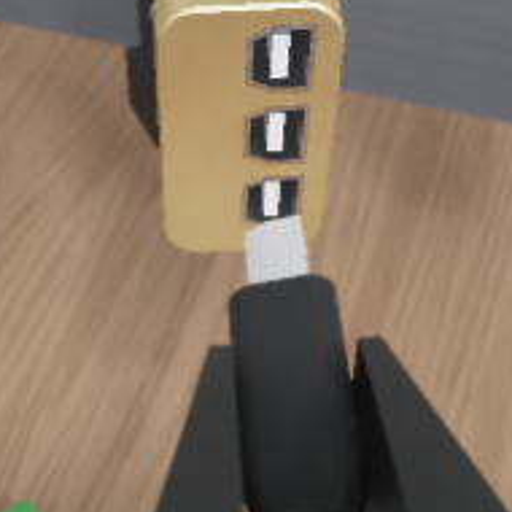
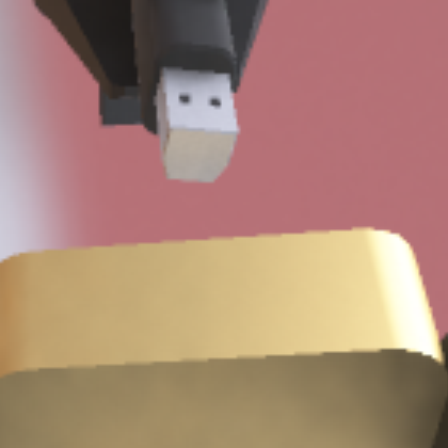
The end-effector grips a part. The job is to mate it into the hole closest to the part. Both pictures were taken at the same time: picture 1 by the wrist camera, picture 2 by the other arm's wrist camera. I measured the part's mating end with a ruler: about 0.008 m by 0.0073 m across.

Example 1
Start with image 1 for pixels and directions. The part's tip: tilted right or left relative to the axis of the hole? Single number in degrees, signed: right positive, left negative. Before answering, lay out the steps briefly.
Tip at (275, 243)
30 mm back along its center line: (296, 419)
If it were straight, that would be at (296, 418)
The difference has a component of 0.2 px left
At about 9.08 px/mm, that's 0.2 / 9.08 = 0.0 mm
Its rear end leans asin(0.0 / 30) = 0° that way
Final answer: 0

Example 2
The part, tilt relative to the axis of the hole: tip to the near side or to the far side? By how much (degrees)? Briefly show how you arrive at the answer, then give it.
If it were straight, the part would be seen about 40° from end-on
It's seen about 41° from end-on
Its rear end leans 41 - 40 = 1° to the far side, so its tip points to the near side
Final answer: near side, 1°

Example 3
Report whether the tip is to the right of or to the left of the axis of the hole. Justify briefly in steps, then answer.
Tip at (275, 243), hole at (276, 135)
Gap along the axis ≈ 26.3 mm
Pushed straight in, it lands at (262, 127)
Its miss has a component of 12.3 px left
Scale that way ≈ 6.82 px/mm
Offset = 12.3 / 6.82 = 1.8 mm
Final answer: left

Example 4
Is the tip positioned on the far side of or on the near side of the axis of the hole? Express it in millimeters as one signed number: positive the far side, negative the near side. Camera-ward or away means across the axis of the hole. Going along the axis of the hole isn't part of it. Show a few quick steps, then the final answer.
Image 1: tip at (275, 243), hole at (276, 135)
Image 2: tip at (196, 156), hole at (203, 302)
Let g be the gap along the axis, d the offset away from image 1's camera, and s the offset to the right in image 1
s ≈ -1.8 mm
In image 1 it looks 13.4 mm out along the axis: 0.57 g + 0.82 d + 0.01 s = 13.4
In image 2 it looks 1.3 mm across the axis (right is positive): -0.96 d + 0.27 s = 1.3
Solving: g = 26.2 mm, d = -1.9 mm
Final answer: -1.9

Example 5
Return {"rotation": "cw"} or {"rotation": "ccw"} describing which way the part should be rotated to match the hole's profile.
{"rotation": "cw"}

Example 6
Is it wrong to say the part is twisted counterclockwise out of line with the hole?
No
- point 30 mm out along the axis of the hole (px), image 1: (293, 270)
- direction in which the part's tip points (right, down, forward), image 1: [0.02, -0.78, 0.63]
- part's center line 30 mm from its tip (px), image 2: (177, 16)
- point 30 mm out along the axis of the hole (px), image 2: (181, 123)
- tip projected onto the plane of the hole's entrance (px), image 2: (217, 315)

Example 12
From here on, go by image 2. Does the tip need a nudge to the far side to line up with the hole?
no

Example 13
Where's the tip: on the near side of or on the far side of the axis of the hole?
far side
